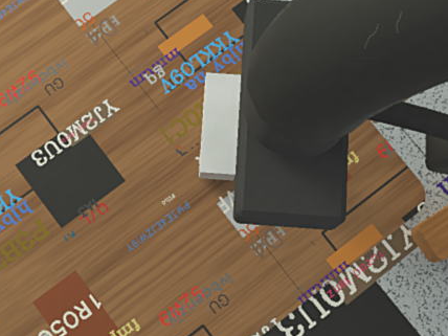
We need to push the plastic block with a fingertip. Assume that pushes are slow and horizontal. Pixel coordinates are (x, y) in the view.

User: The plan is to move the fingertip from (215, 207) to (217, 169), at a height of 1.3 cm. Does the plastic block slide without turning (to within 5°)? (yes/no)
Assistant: yes
